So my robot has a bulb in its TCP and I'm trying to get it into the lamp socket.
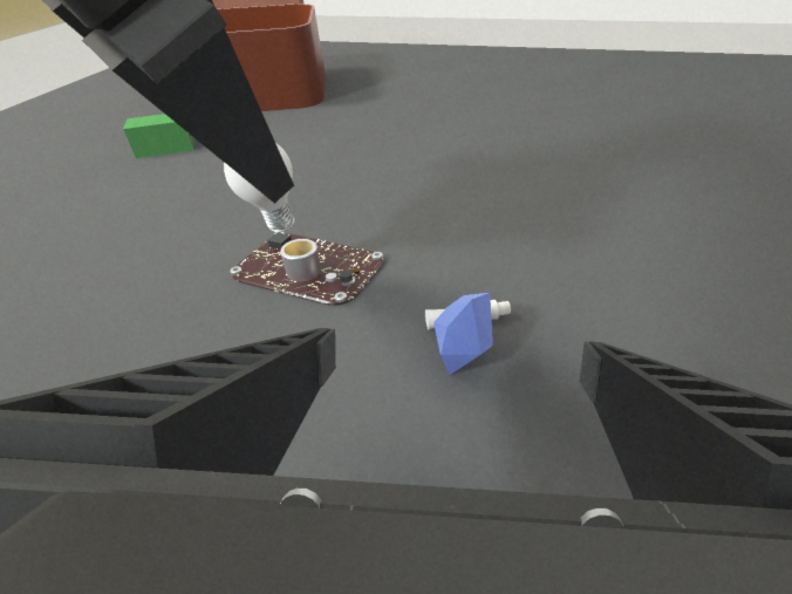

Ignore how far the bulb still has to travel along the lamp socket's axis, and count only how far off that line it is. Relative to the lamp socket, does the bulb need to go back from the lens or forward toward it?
Back from the lens, 2.5 mm.
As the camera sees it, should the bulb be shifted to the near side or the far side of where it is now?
the far side
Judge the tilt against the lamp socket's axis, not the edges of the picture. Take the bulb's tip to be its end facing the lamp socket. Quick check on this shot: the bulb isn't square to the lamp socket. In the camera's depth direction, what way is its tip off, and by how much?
Away from the camera, 10.5°
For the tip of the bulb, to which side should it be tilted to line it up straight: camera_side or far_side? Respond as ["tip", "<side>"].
["tip", "camera_side"]
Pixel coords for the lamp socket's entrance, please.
[298, 248]
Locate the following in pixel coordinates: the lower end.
[281, 223]
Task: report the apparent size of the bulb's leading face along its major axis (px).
27 px
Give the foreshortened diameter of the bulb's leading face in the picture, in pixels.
17 px
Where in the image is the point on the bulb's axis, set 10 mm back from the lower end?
[275, 207]
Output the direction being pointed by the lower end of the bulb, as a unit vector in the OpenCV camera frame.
[0.09, 0.58, 0.81]
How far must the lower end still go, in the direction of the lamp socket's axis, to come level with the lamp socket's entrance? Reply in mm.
17.4 mm
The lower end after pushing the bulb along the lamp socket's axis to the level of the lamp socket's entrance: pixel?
[289, 252]
